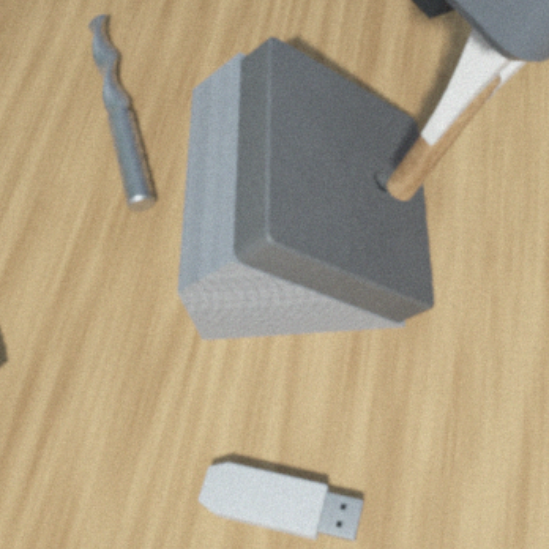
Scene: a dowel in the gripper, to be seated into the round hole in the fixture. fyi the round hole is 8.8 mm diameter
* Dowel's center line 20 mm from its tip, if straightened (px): (449, 162)
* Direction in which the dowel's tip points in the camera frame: [-0.42, 0.60, 0.68]
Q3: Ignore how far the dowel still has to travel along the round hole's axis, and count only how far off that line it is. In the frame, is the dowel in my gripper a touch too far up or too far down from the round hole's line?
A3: down
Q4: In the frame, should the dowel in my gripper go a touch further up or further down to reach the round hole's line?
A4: up
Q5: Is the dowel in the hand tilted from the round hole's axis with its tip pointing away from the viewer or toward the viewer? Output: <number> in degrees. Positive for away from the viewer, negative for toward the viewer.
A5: 11
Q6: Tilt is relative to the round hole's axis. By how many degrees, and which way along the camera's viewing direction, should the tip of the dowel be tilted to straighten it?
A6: 11° toward the camera
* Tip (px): (398, 190)
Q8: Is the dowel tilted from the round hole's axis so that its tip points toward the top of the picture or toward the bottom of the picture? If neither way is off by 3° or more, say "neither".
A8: Down
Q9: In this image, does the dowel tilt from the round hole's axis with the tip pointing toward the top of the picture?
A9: No
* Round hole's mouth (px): (382, 180)
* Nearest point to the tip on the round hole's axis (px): (451, 141)
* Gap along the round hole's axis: 32.2 mm
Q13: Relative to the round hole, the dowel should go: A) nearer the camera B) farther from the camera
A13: B
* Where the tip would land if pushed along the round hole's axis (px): (324, 232)
